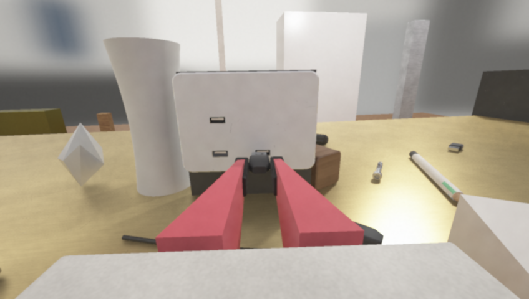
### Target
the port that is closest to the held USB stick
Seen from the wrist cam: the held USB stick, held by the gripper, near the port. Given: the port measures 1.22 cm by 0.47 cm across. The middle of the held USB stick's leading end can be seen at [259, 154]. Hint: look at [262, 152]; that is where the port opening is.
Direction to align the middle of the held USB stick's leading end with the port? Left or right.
Right
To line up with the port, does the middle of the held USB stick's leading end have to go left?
No
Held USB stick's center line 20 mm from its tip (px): [259, 163]
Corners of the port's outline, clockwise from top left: [255, 150], [270, 149], [270, 155], [255, 155]
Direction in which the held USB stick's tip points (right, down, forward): [-0.03, -0.30, 0.95]
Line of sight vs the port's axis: 18°
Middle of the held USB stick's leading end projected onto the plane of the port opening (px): [259, 153]
